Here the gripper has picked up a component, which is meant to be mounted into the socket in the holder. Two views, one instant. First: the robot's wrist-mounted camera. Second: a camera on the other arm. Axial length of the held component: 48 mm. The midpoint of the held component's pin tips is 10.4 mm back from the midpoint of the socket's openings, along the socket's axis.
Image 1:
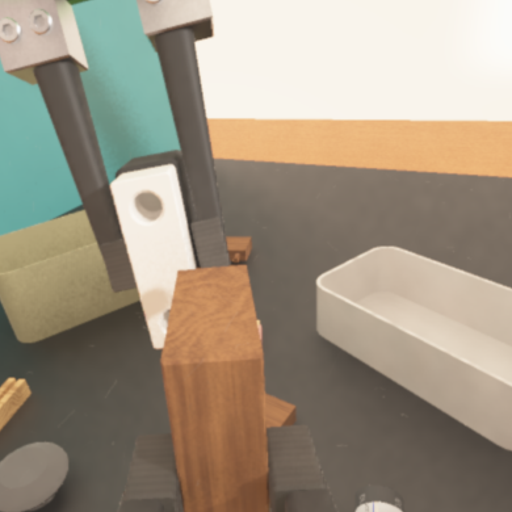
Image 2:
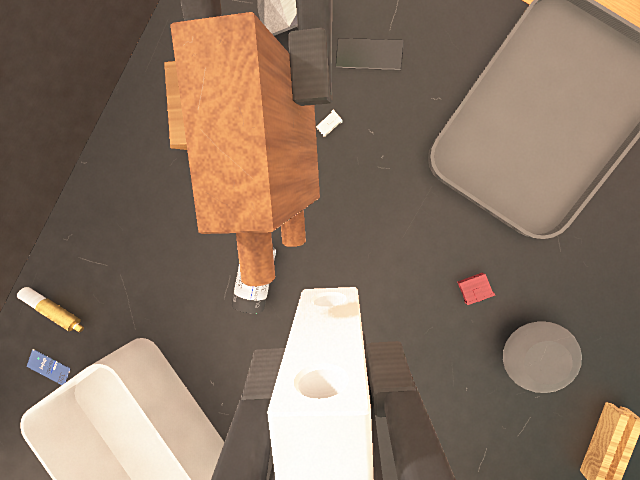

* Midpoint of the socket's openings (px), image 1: [161, 268]
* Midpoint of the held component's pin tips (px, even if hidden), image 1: [219, 340]
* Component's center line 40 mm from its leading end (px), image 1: [223, 454]
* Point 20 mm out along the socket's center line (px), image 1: [152, 298]
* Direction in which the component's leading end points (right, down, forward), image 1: [0.00, -0.41, 0.91]
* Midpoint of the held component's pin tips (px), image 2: [279, 259]
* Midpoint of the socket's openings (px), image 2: [325, 330]
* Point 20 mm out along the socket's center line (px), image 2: [319, 239]
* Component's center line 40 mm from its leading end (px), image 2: [265, 96]
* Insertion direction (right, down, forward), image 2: [0.07, 0.97, 0.22]
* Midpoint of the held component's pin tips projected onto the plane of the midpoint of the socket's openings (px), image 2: [283, 297]
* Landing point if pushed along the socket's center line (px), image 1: [219, 322]

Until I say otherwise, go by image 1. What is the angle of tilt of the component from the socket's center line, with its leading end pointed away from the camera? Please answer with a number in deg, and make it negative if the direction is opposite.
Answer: -1.1

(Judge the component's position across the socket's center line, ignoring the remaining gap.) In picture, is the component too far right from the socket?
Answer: Yes

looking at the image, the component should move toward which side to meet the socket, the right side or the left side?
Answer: the left side

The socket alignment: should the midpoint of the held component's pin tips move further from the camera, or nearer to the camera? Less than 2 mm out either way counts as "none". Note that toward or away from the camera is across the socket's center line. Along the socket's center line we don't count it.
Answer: Nearer

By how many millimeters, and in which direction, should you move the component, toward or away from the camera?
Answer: 14.4 mm toward the camera

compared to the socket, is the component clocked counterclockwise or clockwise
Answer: clockwise

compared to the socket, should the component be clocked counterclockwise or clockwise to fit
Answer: counterclockwise
